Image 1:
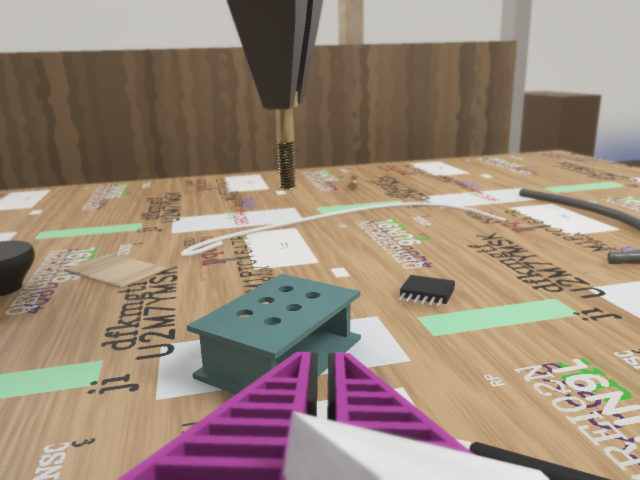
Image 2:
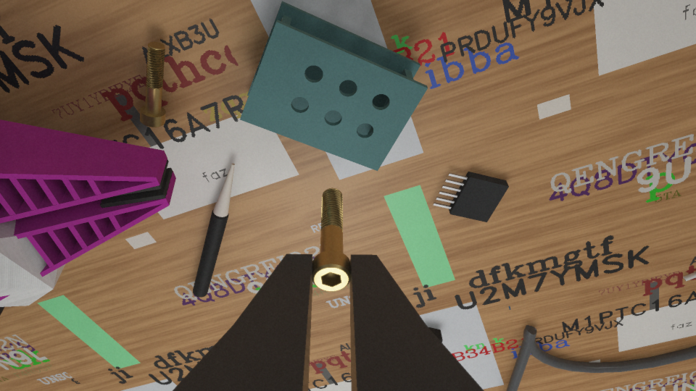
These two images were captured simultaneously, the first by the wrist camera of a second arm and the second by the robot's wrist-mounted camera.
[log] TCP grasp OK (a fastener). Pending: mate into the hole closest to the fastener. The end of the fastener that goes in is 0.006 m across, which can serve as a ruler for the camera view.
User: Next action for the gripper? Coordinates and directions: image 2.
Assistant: It's lined up and straight, so slide it straight in.
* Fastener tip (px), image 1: [287, 188]
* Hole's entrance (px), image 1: [293, 307]
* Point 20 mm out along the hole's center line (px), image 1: [291, 256]
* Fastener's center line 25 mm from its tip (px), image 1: [284, 113]
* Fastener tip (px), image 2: [332, 195]
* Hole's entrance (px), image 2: [333, 118]
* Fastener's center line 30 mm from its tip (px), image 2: [331, 272]
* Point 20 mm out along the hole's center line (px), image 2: [332, 148]
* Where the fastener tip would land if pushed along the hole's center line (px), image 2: [333, 118]
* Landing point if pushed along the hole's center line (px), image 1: [293, 307]
